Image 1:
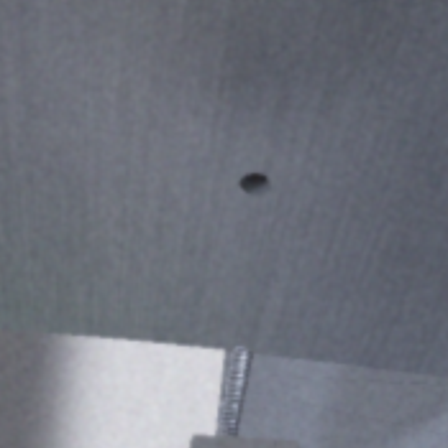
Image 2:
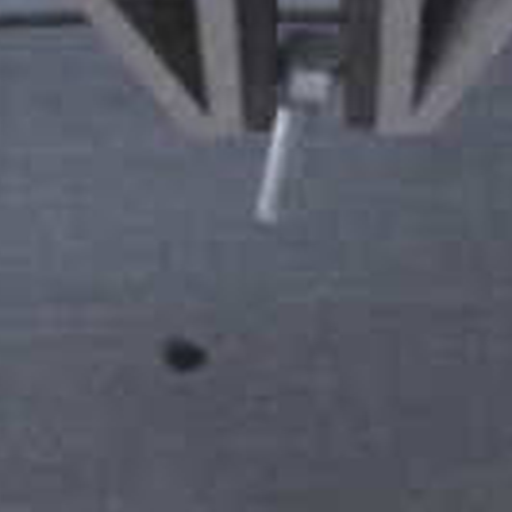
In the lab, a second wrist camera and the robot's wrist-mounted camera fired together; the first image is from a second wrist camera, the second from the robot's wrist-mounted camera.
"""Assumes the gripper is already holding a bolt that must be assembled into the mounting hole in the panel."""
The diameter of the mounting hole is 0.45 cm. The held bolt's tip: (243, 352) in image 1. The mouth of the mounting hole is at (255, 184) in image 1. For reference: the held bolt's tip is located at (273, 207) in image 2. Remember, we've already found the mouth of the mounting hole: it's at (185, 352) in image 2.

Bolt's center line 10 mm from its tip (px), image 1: (229, 416)
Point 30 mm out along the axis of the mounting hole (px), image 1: (247, 353)
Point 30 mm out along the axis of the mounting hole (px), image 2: (171, 167)
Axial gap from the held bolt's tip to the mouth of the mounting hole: 23.9 mm
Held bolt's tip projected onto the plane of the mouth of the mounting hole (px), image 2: (270, 349)
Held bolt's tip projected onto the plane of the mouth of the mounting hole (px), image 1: (249, 223)
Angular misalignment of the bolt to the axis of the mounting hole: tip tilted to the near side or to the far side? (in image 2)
Far side
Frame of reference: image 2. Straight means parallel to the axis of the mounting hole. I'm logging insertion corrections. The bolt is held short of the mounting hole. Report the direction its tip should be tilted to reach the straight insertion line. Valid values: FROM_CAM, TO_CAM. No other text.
TO_CAM
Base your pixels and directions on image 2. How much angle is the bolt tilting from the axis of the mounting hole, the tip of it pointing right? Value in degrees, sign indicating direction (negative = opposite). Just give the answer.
-6
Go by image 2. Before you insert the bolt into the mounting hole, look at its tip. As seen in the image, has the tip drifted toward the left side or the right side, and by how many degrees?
The left side, 6 degrees
